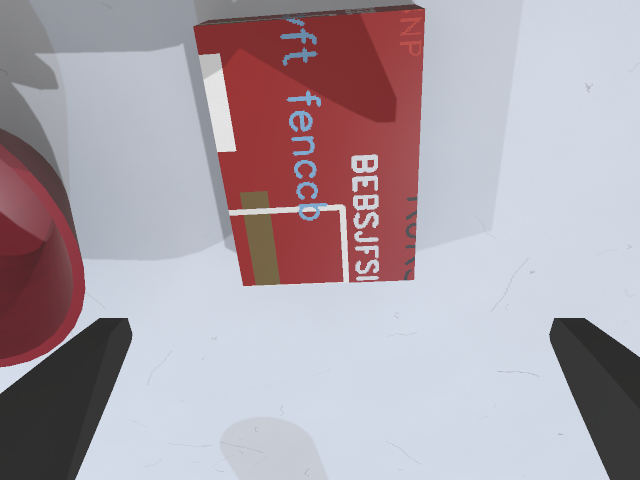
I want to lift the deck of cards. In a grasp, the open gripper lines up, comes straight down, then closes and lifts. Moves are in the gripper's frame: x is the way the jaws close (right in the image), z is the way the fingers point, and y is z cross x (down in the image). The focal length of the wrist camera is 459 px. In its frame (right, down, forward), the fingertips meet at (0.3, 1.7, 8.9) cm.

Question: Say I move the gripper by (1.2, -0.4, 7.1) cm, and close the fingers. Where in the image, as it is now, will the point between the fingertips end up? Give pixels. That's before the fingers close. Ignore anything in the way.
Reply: (374, 167)

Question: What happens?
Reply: A finger hits the deck of cards on the way in.

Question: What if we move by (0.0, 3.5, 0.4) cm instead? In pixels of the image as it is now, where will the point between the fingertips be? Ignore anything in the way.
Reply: (338, 425)

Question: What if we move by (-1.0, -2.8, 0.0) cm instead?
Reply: (274, 196)

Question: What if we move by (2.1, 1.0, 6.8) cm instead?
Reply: (400, 212)

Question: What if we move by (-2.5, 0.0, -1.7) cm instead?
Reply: (185, 396)

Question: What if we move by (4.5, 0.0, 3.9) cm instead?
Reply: (505, 227)

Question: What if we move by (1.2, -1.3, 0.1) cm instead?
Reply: (400, 266)

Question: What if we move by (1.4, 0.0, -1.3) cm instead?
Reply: (419, 379)
